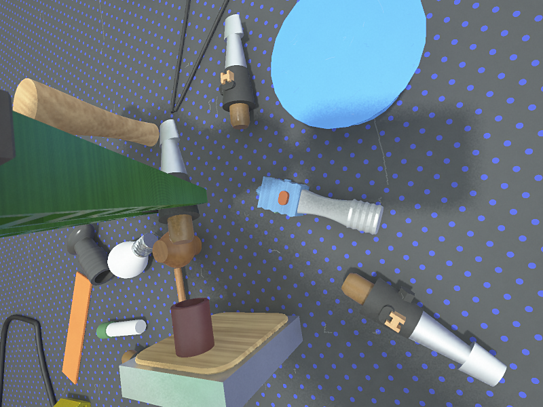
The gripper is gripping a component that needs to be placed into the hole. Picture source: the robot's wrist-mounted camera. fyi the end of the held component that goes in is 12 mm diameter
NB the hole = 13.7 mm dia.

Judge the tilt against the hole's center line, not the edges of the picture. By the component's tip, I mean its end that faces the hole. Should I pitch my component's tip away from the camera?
Yes.
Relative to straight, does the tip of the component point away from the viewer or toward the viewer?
toward
